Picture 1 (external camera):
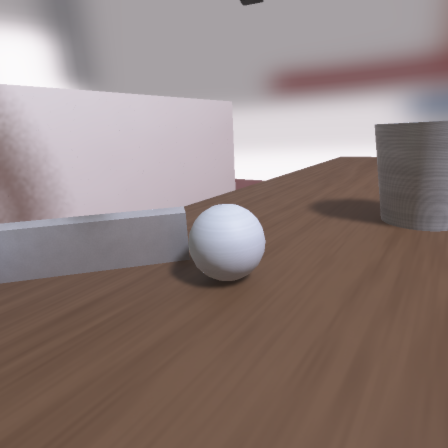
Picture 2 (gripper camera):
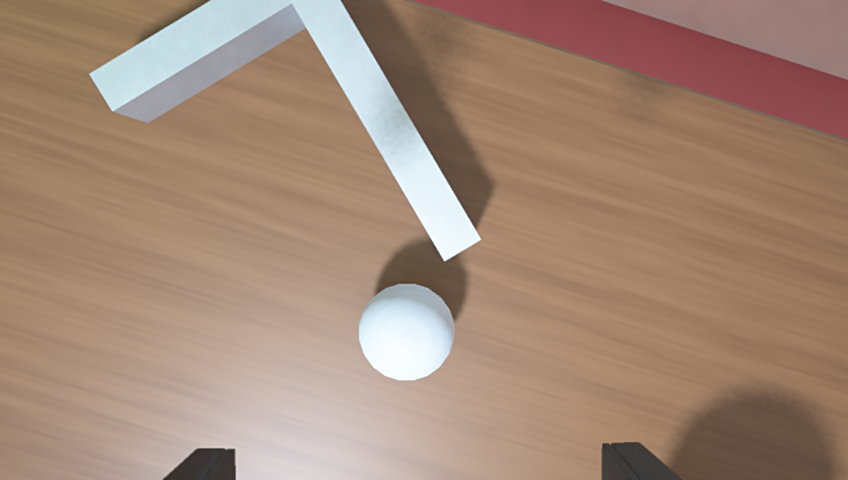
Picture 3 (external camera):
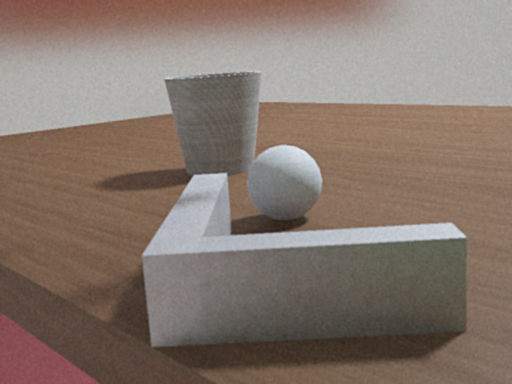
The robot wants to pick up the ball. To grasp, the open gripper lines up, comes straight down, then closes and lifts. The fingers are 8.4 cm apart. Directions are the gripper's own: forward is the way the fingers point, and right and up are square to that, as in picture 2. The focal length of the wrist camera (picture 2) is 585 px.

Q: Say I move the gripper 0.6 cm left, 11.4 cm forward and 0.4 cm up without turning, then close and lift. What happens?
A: It slips out of the fingers as they lift.

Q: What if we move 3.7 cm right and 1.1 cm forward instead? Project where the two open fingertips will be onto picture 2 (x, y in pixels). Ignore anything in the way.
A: (399, 452) and (734, 447)

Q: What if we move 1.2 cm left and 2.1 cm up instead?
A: (180, 386) and (548, 382)

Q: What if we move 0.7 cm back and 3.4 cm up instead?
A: (222, 337) and (612, 332)

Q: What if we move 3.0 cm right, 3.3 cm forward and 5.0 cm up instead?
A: (373, 248) and (669, 245)

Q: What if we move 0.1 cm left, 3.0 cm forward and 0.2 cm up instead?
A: (265, 417) and (562, 413)

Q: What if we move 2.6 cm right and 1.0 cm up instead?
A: (348, 431) and (712, 426)
